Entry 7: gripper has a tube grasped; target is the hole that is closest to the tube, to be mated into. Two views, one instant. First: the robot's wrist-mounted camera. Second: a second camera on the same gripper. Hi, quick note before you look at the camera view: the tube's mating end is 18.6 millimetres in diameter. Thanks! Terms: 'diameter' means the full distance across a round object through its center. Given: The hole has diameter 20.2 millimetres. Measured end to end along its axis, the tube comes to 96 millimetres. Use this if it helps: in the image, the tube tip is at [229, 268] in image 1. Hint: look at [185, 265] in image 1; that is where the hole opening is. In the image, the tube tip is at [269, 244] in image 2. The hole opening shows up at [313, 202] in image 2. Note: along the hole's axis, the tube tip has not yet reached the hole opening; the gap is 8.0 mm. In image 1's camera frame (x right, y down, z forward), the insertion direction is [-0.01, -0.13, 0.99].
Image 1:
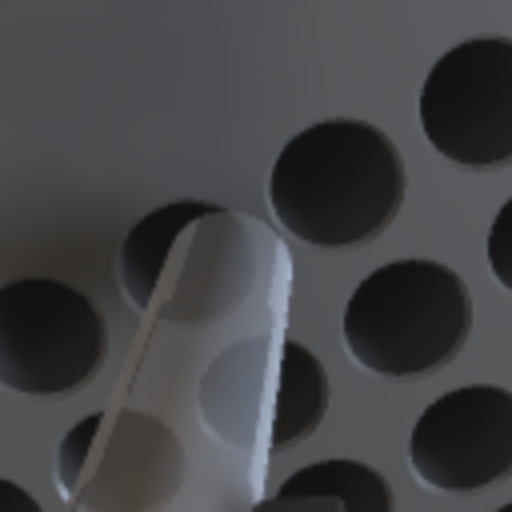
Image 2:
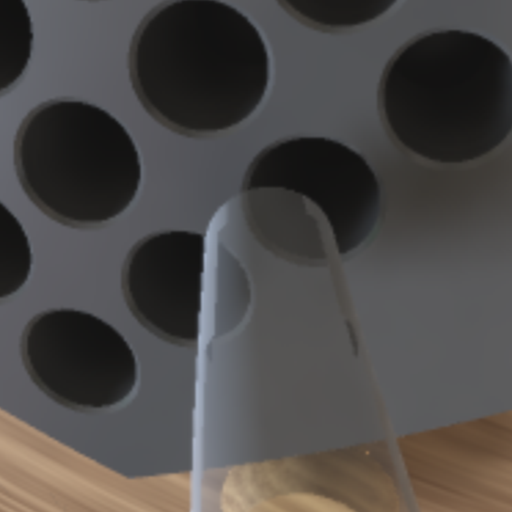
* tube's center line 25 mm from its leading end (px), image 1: [212, 335]
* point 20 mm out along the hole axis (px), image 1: [193, 314]
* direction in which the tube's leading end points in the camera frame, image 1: [0.16, -0.14, 0.98]
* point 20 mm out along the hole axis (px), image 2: [299, 261]
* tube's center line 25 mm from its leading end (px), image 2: [278, 326]
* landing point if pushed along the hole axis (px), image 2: [276, 222]
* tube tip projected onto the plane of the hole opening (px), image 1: [225, 250]

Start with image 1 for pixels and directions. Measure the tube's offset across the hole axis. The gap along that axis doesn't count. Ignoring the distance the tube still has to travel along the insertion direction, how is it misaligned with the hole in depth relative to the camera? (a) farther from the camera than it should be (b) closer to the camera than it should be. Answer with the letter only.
b

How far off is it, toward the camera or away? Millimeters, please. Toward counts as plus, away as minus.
+1.2 mm

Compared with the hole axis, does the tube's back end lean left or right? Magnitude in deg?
10.1 deg left

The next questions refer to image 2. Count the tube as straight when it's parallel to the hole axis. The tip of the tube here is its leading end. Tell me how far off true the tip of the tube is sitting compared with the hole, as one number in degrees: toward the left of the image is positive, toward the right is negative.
8.9°

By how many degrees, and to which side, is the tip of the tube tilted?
8.9° to the left

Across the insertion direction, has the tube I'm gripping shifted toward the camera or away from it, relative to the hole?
It has shifted away from the camera.
